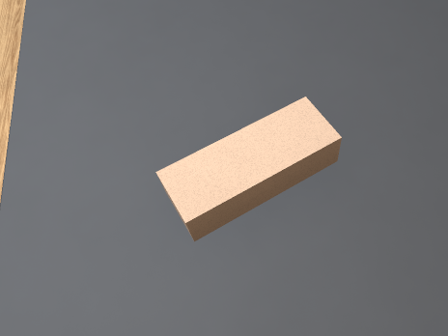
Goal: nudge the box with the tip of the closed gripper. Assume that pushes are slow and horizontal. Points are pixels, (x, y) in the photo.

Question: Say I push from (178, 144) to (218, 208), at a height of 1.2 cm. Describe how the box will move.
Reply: It slides, and turns counterclockwise by about 40° (seen from above).
